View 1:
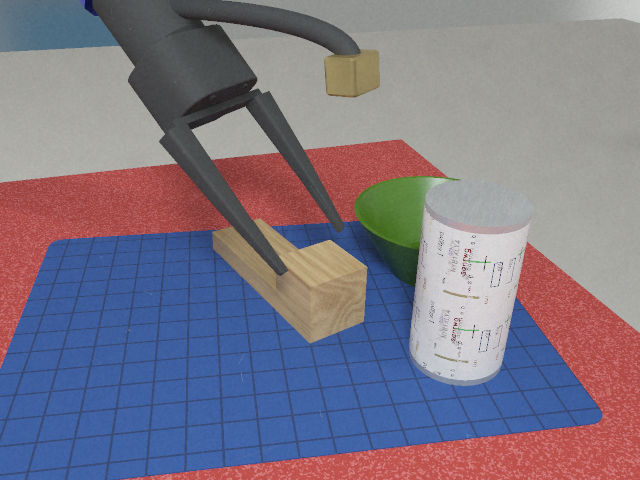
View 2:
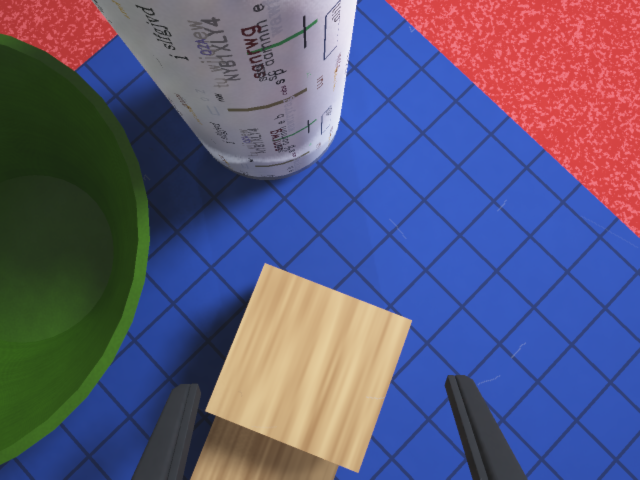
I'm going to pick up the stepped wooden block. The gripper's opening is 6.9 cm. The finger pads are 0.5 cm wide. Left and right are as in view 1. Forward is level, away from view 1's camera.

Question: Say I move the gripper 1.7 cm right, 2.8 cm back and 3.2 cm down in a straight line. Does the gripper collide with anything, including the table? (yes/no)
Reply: yes
